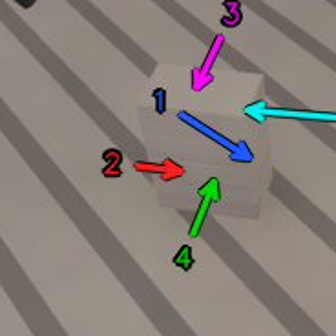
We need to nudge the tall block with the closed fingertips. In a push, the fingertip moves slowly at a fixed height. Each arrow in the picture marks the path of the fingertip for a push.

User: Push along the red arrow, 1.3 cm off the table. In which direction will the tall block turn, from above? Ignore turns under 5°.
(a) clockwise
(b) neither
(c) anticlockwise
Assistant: b
